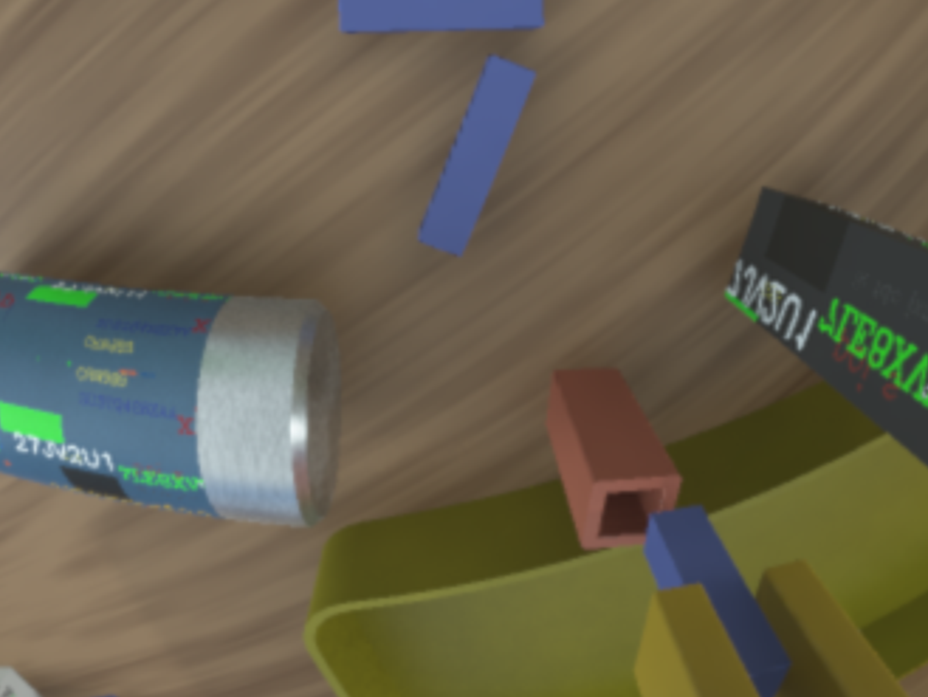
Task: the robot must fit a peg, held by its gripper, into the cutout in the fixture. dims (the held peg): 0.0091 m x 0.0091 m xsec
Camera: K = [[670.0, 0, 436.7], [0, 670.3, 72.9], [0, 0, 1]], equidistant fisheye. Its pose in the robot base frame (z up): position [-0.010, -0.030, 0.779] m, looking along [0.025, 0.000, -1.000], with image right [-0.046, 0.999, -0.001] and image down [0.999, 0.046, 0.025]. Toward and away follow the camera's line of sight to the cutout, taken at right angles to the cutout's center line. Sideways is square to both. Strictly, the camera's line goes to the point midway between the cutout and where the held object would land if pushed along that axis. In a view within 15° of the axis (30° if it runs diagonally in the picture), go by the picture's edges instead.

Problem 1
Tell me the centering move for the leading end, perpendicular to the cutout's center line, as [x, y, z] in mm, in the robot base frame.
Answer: [-2.4, -7.2, 0.0]
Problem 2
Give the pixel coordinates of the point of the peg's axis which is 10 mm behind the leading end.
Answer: (689, 563)
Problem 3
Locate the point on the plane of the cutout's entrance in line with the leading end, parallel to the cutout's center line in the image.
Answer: (667, 519)
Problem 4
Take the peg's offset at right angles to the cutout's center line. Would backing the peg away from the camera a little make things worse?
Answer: Yes
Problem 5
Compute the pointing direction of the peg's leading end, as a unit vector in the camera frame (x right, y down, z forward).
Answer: [0.00, -0.03, 1.00]
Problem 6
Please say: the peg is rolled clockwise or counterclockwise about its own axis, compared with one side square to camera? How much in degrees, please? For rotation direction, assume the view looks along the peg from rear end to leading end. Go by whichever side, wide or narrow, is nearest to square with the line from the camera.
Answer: clockwise, 27°
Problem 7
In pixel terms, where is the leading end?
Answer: (671, 527)
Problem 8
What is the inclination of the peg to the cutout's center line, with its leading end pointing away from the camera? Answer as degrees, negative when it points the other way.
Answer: -1
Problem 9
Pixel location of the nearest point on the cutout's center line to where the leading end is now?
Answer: (634, 521)
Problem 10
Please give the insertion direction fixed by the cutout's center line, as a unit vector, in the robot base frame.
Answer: [0.00, 0.00, -1.00]
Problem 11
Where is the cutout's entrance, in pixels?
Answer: (631, 513)
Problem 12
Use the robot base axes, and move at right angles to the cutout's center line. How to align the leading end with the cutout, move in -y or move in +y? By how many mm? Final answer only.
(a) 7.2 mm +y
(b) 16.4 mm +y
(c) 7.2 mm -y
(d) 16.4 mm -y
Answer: c
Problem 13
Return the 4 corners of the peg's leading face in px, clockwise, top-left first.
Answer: (650, 511), (700, 504), (691, 542), (642, 549)
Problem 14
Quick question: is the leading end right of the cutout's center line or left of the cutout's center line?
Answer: right
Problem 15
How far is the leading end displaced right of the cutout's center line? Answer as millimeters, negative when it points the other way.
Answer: 5.3
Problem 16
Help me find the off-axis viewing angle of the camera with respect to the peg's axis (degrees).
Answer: 46°
